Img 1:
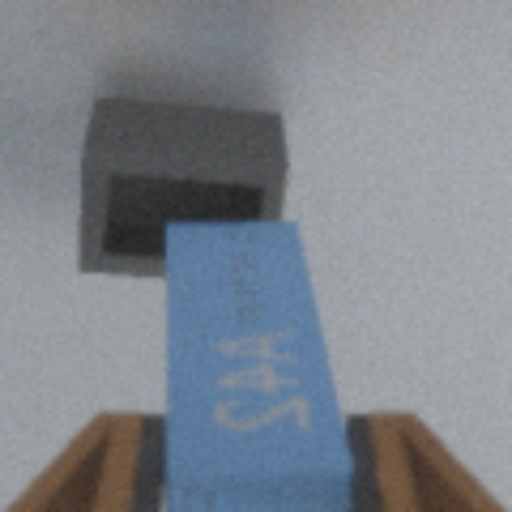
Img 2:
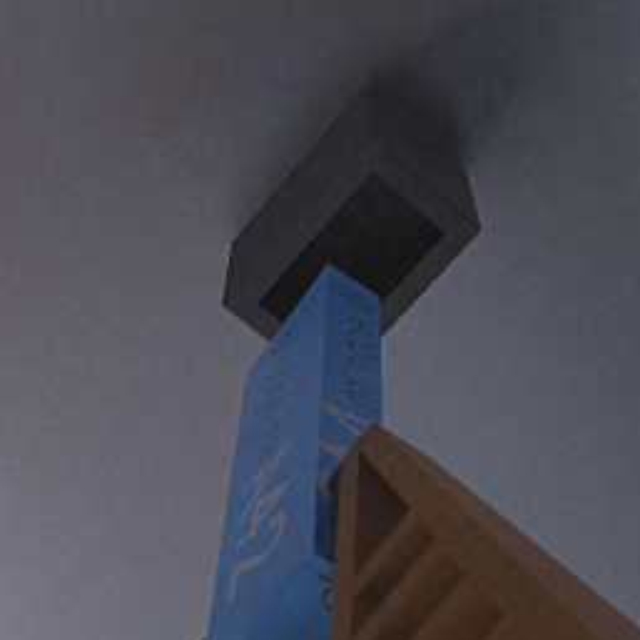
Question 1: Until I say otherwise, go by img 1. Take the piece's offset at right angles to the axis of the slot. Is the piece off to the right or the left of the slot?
It's off to the right.
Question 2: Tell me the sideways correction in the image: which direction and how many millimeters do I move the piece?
Left, 6.4 mm
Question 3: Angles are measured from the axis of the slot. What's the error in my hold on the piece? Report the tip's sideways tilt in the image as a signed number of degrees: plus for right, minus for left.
-2°
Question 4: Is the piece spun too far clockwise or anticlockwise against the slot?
anticlockwise
